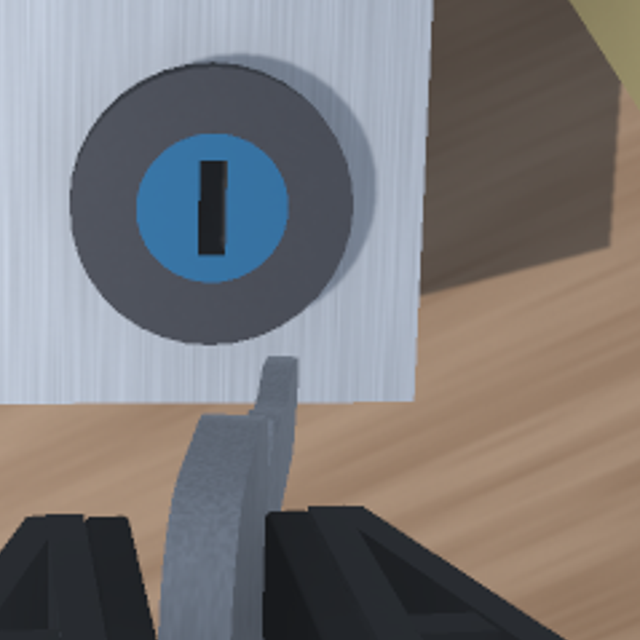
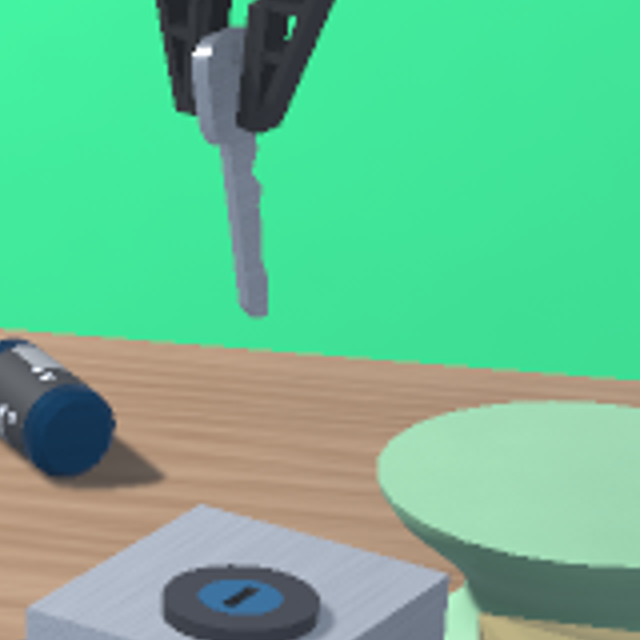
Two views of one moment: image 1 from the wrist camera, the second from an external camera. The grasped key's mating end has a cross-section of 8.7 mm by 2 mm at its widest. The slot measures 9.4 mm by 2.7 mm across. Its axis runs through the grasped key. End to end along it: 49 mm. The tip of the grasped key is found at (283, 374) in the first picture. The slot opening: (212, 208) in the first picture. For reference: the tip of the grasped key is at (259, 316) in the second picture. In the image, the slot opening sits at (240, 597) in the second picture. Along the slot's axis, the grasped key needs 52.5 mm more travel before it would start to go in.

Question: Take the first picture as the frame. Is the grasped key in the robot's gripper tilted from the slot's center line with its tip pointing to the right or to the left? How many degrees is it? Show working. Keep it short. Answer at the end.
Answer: Tip at (283, 374)
30 mm back along its center line: (238, 551)
If it were straight, that would be at (352, 553)
The difference has a component of 112.5 px to the left
At about 19.34 px/mm, that's 112.5 / 19.34 = 5.8 mm
Its back end leans asin(5.8 / 30) = 11° that way, so its tip points to the right
Answer: 11° right
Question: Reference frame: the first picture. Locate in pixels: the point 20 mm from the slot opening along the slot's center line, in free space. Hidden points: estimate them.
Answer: (231, 258)
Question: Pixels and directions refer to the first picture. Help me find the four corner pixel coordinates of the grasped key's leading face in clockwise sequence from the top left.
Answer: (269, 355), (298, 357), (297, 394), (268, 392)
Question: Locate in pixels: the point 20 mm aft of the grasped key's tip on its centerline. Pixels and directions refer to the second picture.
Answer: (245, 201)
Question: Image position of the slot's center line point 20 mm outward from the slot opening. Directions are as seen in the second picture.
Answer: (246, 491)
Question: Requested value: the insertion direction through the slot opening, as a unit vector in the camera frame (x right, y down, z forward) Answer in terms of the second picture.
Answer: [0.00, 0.91, 0.42]
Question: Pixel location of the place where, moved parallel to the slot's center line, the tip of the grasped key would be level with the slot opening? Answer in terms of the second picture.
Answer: (244, 598)
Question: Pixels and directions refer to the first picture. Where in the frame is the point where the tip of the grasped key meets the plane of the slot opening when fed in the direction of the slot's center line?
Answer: (219, 208)
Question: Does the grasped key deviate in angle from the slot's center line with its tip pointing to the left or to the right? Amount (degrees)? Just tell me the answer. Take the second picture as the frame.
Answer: 10° right
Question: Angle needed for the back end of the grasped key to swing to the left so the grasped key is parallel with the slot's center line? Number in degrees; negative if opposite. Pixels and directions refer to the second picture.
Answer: -10
